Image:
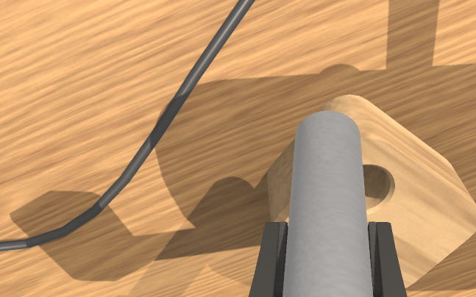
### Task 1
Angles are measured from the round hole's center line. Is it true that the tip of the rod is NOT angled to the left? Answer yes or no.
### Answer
yes
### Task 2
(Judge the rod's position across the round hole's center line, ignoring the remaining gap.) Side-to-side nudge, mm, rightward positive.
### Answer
4.8 mm
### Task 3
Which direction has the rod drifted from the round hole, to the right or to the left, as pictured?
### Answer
It has drifted to the left.
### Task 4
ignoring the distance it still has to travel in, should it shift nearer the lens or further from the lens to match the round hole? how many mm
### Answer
further from the lens, 27.2 mm
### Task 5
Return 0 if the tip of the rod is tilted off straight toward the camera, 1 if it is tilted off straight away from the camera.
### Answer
0
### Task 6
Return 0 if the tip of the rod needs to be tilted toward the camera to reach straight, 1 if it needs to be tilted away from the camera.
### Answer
1
